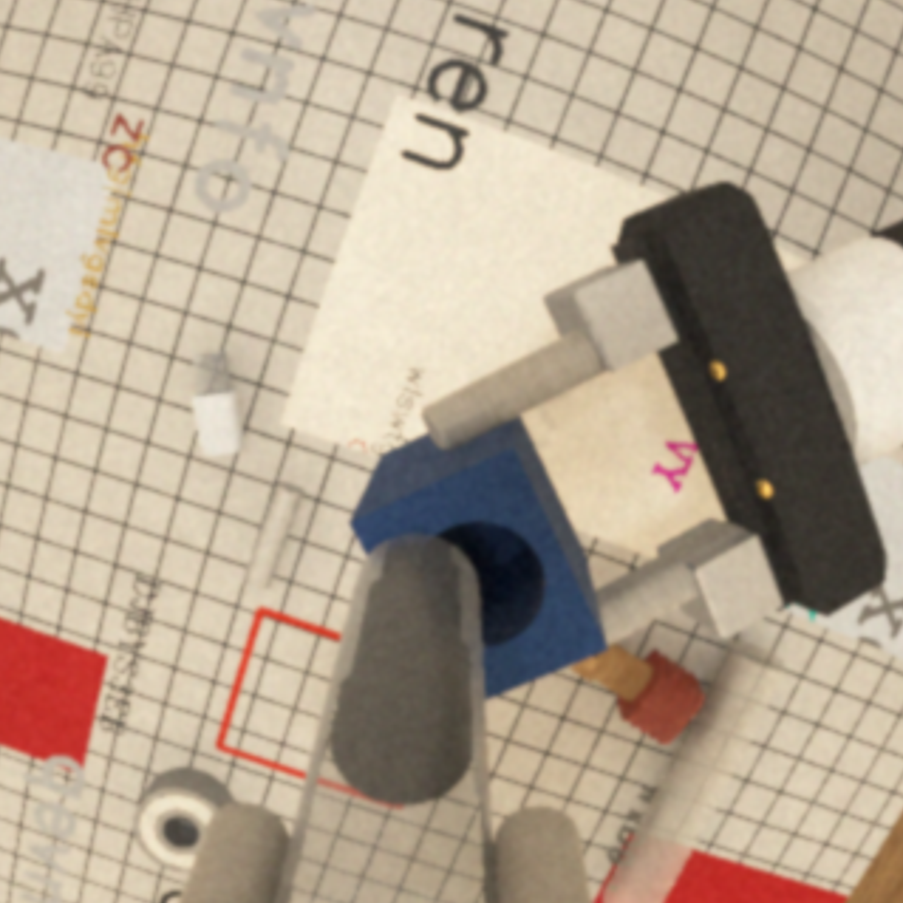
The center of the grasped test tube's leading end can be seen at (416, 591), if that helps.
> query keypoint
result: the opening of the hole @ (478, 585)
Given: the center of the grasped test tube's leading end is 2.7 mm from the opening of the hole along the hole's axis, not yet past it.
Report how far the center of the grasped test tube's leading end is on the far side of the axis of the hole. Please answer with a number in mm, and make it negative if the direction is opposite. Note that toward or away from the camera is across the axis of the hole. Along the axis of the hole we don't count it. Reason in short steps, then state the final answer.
Tip at (416, 591), hole at (478, 585)
Gap along the axis ≈ 2.7 mm
Pushed straight in, it lands at (417, 587)
Its miss has a component of 10.2 px away from the camera
Scale that way ≈ 4.03 px/mm
Offset = 10.2 / 4.03 = 2.5 mm
So: 2.5
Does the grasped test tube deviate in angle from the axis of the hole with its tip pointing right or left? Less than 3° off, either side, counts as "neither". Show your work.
Tip at (416, 591)
50 mm back along its center line: (407, 685)
If it were straight, that would be at (396, 685)
The difference has a component of 10.8 px right
At about 5.35 px/mm, that's 10.8 / 5.35 = 2.0 mm
Its rear end leans asin(2.0 / 50) = 2° that way, so its tip points left
So: neither
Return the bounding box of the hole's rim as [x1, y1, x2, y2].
[411, 521, 545, 647]
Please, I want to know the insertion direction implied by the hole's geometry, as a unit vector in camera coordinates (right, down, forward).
[0.05, -0.42, 0.91]
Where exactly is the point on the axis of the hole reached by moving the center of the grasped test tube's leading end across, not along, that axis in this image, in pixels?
(478, 589)
